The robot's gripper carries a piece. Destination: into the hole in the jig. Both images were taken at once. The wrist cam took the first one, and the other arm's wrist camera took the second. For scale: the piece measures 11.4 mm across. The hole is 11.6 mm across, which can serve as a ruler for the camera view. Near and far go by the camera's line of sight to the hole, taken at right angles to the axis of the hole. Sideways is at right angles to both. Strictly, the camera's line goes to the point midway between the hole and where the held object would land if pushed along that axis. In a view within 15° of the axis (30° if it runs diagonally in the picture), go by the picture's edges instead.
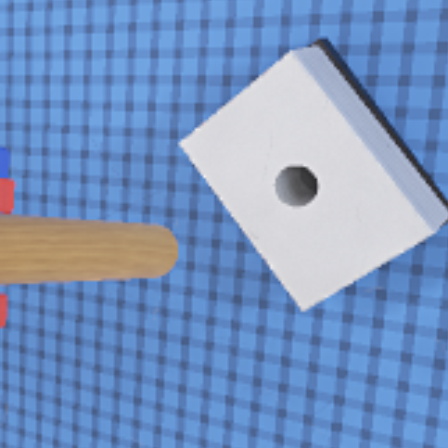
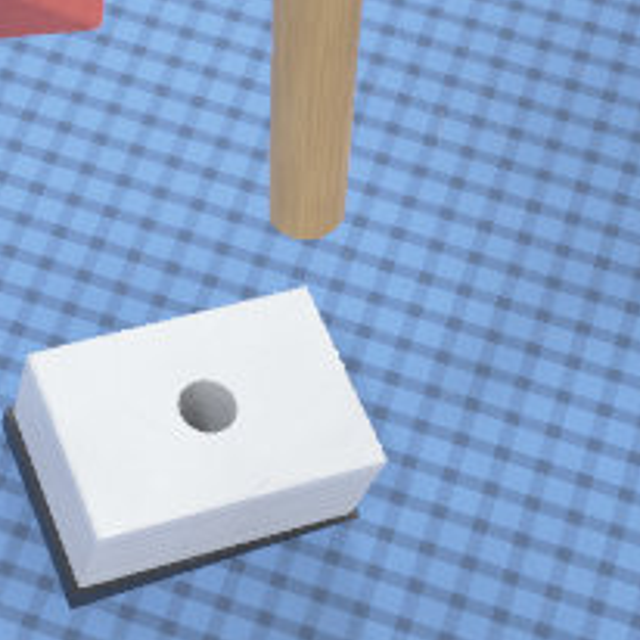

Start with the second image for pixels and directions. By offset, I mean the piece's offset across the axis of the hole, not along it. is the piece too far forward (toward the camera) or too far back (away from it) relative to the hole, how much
too far forward, 6.6 mm

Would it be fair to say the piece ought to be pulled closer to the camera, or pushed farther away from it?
pushed

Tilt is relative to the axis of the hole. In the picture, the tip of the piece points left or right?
right
